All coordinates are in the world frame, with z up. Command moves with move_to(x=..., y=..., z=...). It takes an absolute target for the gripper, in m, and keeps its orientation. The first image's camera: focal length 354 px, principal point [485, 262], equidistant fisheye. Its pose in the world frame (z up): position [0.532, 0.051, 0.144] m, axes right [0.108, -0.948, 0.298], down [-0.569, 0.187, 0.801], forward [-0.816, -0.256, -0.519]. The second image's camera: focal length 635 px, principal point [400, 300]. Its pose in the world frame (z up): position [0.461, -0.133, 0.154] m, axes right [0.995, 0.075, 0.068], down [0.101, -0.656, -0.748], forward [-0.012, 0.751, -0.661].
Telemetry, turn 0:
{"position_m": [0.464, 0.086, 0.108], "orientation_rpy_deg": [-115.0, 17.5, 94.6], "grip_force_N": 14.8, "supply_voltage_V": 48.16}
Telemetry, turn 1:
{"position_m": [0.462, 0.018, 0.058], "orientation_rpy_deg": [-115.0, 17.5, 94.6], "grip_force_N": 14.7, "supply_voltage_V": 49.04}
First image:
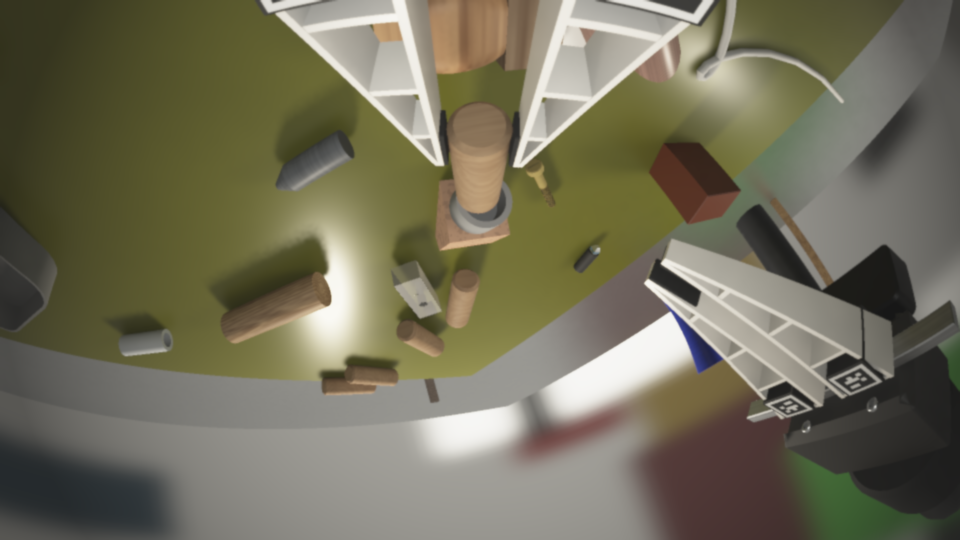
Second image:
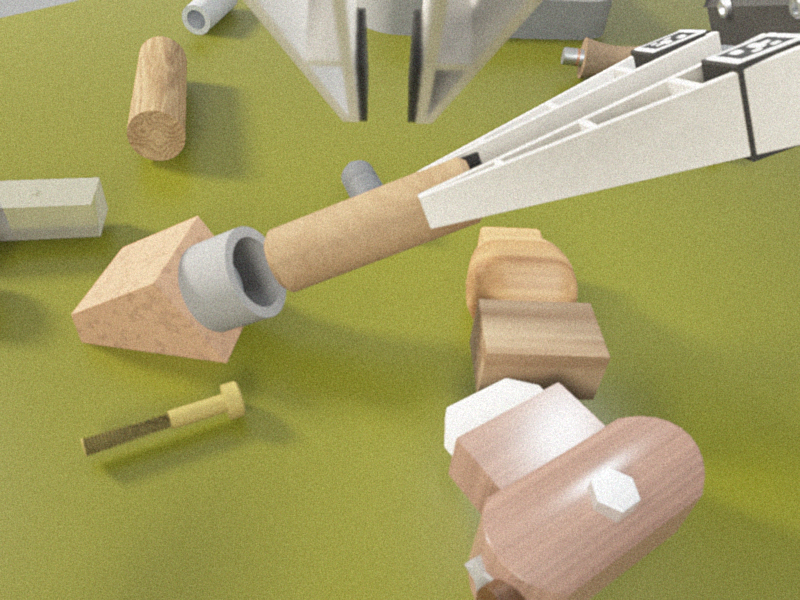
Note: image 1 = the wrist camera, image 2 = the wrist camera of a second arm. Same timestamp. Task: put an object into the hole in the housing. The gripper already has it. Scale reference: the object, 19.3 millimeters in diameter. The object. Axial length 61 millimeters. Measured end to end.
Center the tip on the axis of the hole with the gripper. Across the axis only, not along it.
move_to(x=0.461, y=0.014, z=0.060)
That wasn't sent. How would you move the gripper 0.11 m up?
move_to(x=0.462, y=0.018, z=0.168)
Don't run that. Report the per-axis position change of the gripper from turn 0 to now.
[-0.002, -0.068, -0.050]
